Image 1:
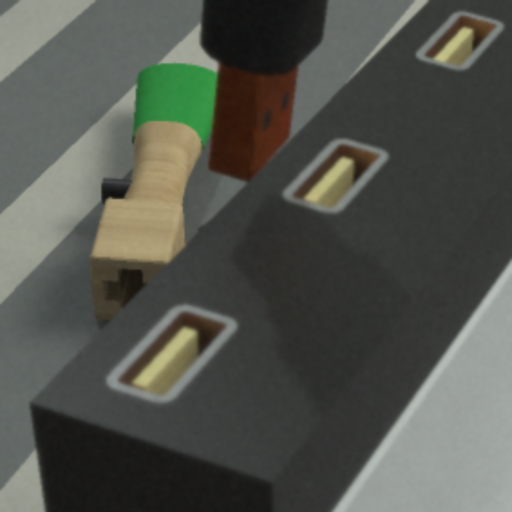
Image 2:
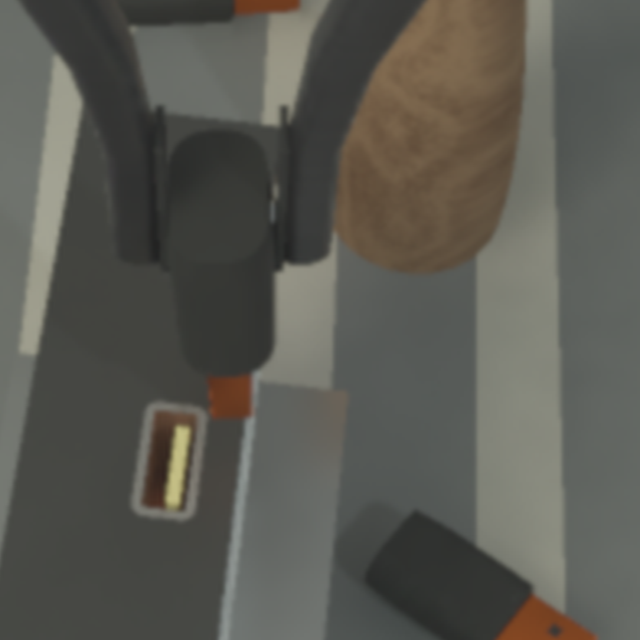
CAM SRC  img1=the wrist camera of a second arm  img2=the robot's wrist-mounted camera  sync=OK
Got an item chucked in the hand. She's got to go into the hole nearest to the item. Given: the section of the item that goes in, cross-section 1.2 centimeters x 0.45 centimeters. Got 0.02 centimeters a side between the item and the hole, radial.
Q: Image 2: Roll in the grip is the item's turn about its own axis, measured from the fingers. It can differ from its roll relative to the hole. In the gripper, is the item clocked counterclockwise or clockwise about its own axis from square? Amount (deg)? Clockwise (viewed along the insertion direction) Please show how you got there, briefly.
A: Across its bottom, its midline runs from (212, 369) to (253, 368)
Square in the fingers, that would run from (212, 369) to (253, 368)
So it's rolled about 0°
Answer: 0 degrees

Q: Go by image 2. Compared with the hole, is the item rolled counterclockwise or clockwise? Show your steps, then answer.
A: Across its bottom, its midline runs from (212, 369) to (253, 368)
Matched to the hole, that would run from (212, 367) to (253, 370)
So it's rolled about 6° counterclockwise
Answer: counterclockwise

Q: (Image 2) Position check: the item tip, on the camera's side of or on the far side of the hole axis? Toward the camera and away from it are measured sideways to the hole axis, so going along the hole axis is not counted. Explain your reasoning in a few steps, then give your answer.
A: Image 2: bottom at (232, 368), hole at (169, 460)
Image 1: bottom at (249, 154), hole at (336, 175)
Let g be the gap along the axis, d the offset away from image 2's camera, and s the offset to the right in image 2
s ≈ 6.2 mm
In image 2 it looks 10.0 mm out along the axis: 0.52 g + 0.86 d - 0.02 s = 10.0
In image 1 it looks 1.7 mm out along the axis: 0.85 g - 0.49 d + 0.19 s = 1.7
Solving: g = 5.5 mm, d = 8.5 mm
Answer: far side

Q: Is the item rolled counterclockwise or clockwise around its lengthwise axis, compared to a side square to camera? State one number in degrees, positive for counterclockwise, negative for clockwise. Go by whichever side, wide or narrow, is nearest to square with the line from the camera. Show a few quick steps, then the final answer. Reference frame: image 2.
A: Across its bottom, its midline runs from (212, 369) to (253, 368)
Square to the camera, that would run from (212, 370) to (253, 366)
So it's rolled about 4° clockwise
Answer: -4

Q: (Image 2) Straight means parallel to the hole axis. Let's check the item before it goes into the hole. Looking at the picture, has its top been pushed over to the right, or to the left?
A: Left

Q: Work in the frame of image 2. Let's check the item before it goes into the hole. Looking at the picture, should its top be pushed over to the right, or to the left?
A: Right

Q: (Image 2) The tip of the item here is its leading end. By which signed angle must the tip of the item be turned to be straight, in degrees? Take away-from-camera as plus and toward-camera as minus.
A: -7°

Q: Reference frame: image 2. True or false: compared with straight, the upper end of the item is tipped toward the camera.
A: True

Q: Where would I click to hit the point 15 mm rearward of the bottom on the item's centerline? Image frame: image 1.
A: (265, 16)

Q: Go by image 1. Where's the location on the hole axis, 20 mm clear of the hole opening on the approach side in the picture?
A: (338, 3)

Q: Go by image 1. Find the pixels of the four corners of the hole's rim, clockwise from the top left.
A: (340, 143), (381, 155), (332, 209), (289, 196)

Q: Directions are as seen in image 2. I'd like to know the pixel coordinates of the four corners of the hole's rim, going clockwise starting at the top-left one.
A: (154, 409), (198, 414), (185, 512), (139, 507)

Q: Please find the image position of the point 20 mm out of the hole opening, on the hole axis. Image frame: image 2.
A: (173, 354)

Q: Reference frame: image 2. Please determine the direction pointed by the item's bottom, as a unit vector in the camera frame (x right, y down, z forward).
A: [0.05, 0.30, 0.95]

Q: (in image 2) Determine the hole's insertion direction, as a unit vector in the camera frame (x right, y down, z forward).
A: [-0.04, 0.41, 0.91]

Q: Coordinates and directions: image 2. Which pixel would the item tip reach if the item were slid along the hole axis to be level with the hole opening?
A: (230, 397)

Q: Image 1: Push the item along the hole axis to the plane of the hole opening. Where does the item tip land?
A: (250, 200)
